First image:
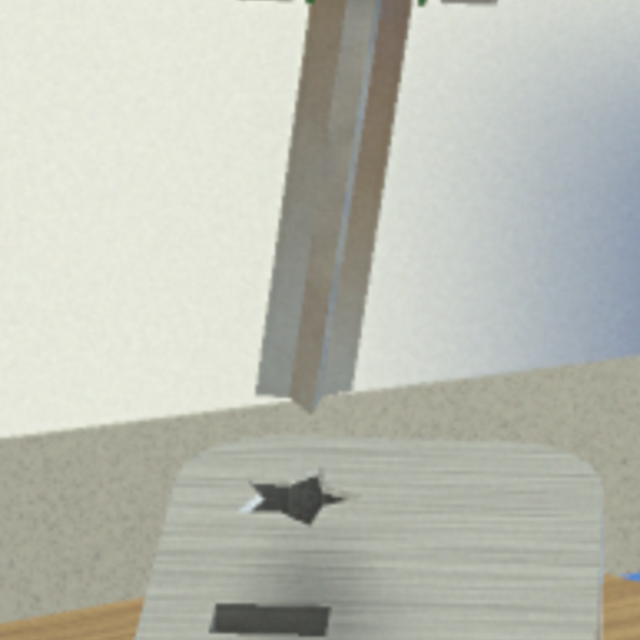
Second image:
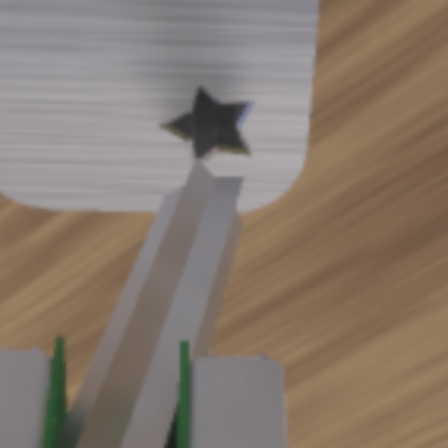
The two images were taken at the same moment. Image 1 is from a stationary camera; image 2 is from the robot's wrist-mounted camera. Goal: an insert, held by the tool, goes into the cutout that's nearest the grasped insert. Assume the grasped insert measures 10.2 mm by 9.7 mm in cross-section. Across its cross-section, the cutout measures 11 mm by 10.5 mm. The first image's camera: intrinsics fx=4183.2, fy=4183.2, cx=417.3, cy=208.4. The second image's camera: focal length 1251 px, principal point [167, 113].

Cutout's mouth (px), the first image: [295, 495]
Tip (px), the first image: [299, 383]
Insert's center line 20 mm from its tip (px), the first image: [324, 218]
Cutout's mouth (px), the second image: [211, 127]
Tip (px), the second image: [208, 197]
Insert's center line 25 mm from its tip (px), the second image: [175, 289]
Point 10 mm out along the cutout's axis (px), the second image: [212, 165]
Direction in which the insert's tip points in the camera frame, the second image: [0.17, -0.32, 0.93]
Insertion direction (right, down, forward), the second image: [0.02, -0.45, 0.89]
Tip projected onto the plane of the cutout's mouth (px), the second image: [207, 156]
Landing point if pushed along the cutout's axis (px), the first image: [301, 475]
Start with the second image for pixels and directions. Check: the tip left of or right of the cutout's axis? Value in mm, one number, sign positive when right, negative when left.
-0.5
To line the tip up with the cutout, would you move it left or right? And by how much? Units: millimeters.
0.5 mm right
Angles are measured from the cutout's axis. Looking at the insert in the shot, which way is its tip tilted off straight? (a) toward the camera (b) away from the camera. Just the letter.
b
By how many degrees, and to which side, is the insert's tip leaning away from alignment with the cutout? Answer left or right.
8 degrees, right
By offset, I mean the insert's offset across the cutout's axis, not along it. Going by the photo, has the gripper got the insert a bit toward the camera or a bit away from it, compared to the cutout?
A bit away from the camera, 4.3 mm.
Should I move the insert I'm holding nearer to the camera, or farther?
I should move it nearer.
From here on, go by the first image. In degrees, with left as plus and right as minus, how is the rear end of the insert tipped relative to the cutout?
-8°
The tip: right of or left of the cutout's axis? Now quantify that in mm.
0.7 mm right
